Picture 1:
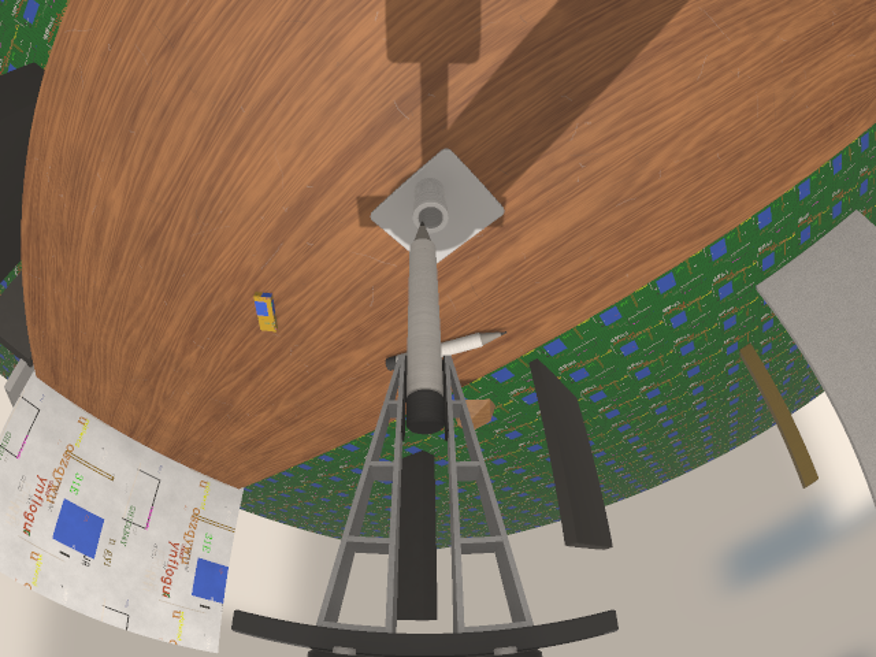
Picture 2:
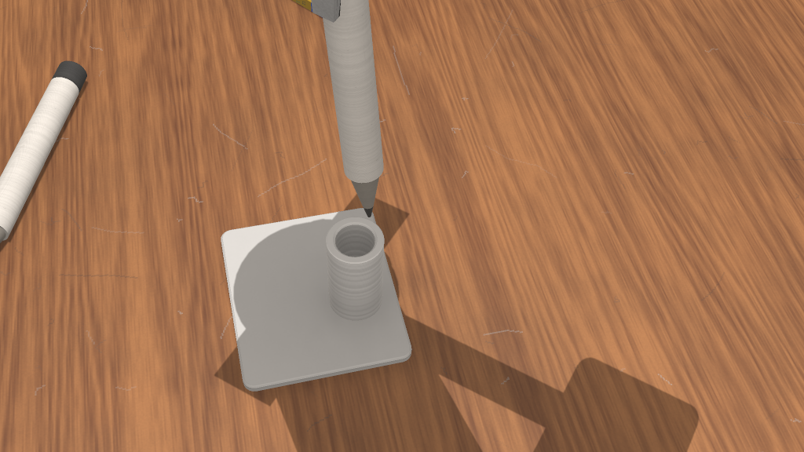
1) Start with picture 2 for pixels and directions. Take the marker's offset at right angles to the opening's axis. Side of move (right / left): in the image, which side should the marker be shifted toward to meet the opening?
Left
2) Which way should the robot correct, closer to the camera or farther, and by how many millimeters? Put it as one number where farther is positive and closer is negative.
-3 mm
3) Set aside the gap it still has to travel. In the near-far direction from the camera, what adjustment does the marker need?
Move it nearer the camera.
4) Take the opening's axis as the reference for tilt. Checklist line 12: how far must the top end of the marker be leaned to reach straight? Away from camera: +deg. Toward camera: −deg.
-2°
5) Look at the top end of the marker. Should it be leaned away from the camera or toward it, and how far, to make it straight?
Toward the camera, 2 degrees
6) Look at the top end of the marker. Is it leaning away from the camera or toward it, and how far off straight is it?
Away from the camera, 2 degrees
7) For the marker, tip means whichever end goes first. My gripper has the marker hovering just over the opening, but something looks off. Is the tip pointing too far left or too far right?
Too far right.
